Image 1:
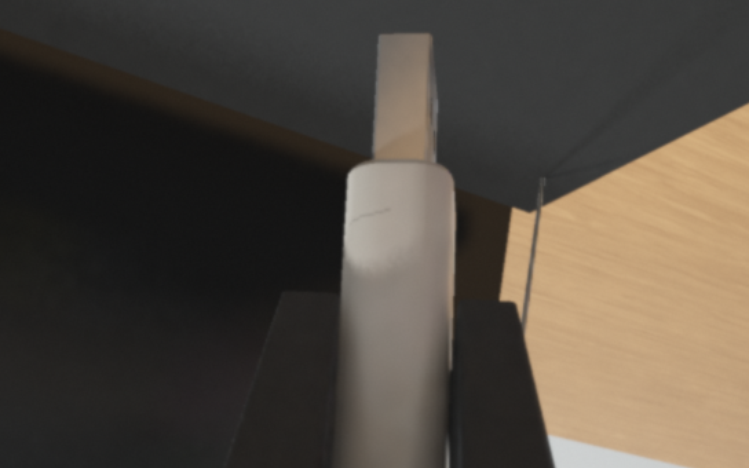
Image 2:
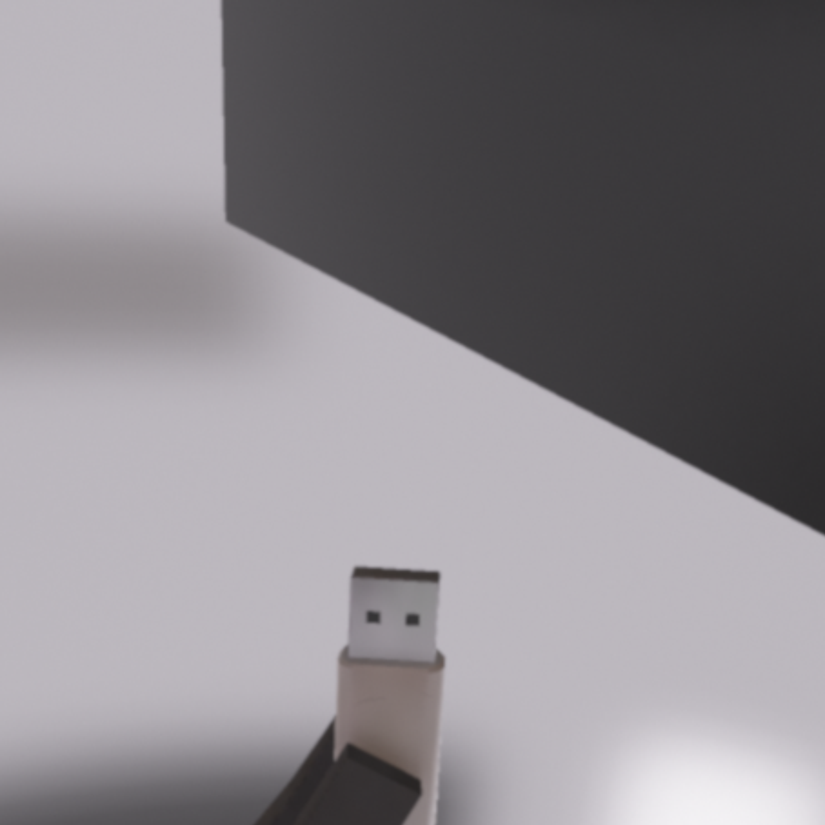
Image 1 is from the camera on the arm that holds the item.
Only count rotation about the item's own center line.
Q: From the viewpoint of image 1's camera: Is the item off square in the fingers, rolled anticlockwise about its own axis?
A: yes

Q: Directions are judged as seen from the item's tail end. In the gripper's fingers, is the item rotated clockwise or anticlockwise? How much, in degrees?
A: 6 degrees anticlockwise
